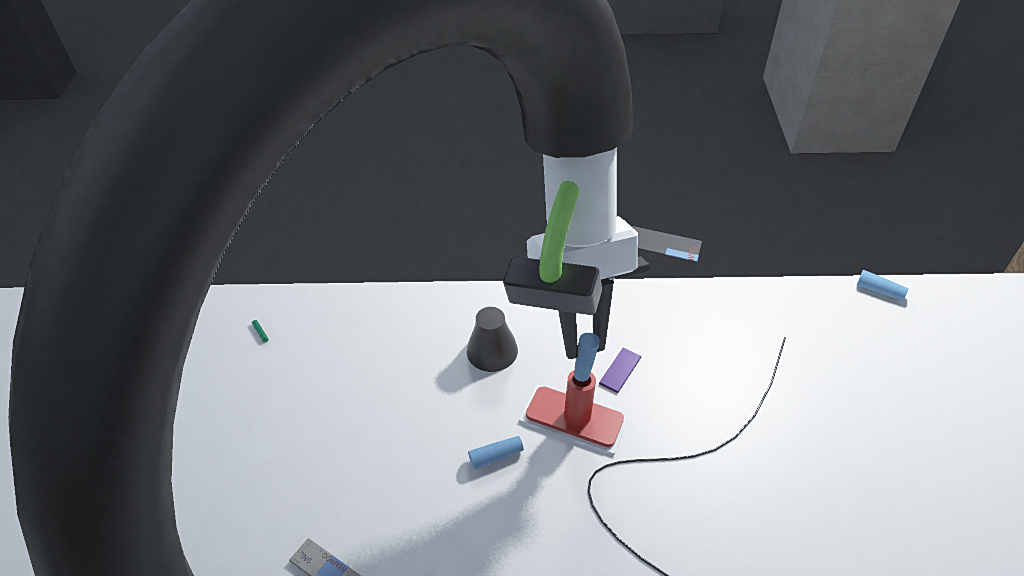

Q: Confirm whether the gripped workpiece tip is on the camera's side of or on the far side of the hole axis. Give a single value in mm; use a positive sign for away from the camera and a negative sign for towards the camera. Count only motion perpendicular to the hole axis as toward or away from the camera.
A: 1.4
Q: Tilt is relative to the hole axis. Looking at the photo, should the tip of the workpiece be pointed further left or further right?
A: It should be pointed further right.
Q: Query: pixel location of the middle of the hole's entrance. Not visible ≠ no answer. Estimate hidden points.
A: [581, 379]
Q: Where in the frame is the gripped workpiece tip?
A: [581, 375]
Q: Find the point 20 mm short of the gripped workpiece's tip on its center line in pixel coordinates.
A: [585, 359]
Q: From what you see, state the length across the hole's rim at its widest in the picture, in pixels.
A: 19
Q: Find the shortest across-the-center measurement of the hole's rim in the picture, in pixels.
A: 15
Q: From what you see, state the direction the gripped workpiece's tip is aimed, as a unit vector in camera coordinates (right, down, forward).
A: [-0.07, 0.69, 0.72]
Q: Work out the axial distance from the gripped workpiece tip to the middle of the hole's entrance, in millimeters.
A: 4.0
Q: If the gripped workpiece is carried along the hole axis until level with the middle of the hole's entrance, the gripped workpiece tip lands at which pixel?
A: [581, 378]
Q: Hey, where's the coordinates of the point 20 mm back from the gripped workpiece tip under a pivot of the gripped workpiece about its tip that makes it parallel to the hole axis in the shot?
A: [583, 358]
